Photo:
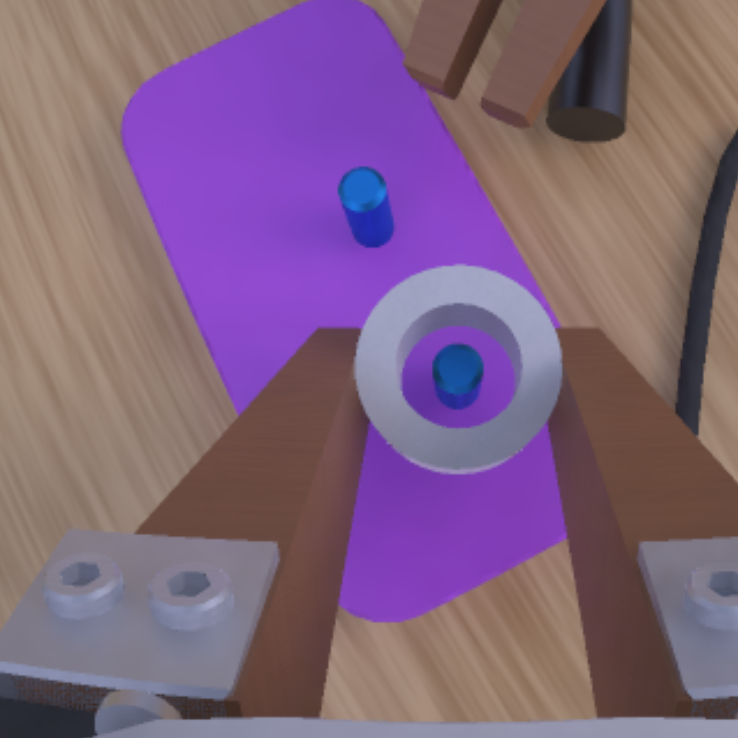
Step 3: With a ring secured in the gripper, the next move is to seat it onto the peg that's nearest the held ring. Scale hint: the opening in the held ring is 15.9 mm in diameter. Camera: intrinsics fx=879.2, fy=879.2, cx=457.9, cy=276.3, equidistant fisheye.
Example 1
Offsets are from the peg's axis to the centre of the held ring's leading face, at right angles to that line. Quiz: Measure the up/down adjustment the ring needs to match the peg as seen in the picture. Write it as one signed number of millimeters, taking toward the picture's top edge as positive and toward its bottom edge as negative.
+2 mm

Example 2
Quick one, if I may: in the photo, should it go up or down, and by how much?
Up, 2 mm
